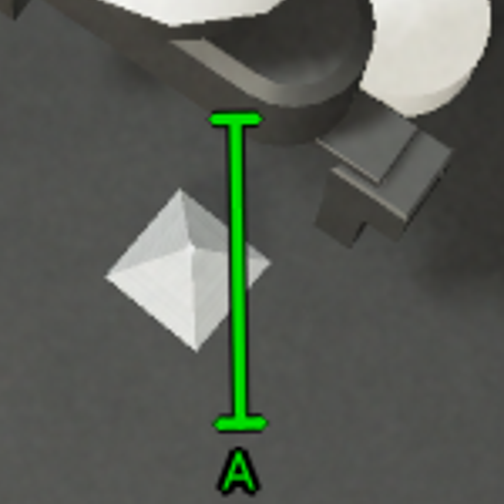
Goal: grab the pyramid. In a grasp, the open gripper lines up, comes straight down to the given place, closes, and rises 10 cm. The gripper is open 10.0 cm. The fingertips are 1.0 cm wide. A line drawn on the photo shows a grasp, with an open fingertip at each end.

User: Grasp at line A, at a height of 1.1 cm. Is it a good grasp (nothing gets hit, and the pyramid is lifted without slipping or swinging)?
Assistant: No
